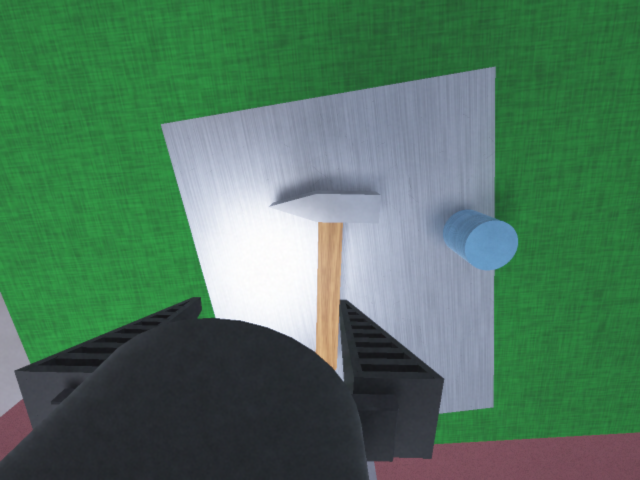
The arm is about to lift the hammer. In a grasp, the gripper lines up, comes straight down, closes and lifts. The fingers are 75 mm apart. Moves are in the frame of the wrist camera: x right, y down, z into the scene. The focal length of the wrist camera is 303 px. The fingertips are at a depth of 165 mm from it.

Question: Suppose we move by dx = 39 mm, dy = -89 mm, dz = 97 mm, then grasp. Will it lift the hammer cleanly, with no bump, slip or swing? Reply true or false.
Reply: false

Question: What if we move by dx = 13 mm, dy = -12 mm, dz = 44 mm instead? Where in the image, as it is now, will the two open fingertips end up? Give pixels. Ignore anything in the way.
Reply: [245, 273] and [353, 275]

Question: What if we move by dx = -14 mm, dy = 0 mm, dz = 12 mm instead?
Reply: [184, 299] and [313, 301]

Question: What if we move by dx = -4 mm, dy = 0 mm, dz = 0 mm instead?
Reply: [193, 303] and [331, 305]

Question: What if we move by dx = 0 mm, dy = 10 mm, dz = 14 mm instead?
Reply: [210, 314] and [337, 316]
